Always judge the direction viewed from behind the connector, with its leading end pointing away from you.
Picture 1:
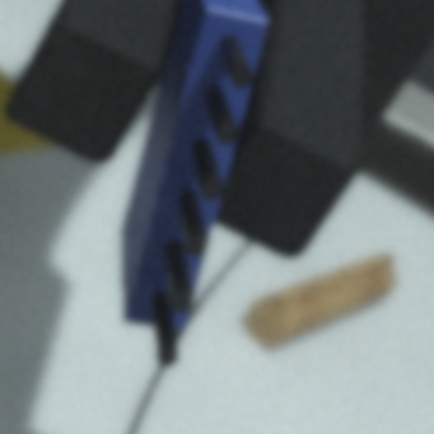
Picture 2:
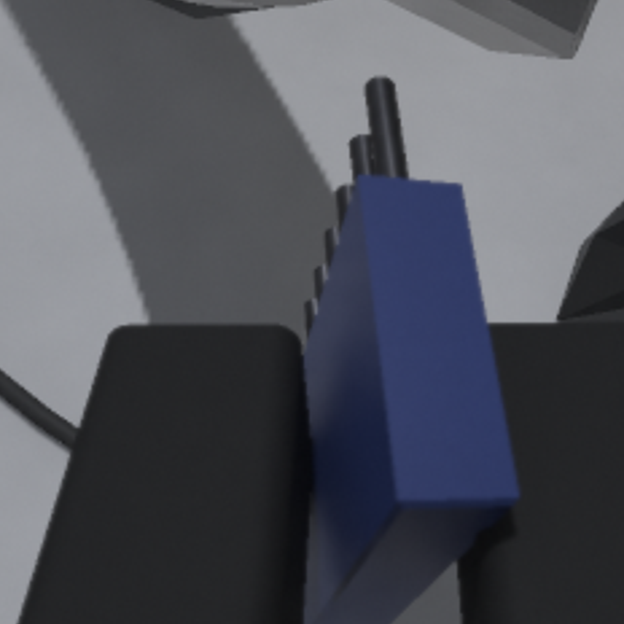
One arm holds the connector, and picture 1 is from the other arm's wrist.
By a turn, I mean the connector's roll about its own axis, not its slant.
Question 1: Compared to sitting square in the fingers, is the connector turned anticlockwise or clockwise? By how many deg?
clockwise, 13°
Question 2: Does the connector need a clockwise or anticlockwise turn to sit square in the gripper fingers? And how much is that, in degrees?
anticlockwise, 13°
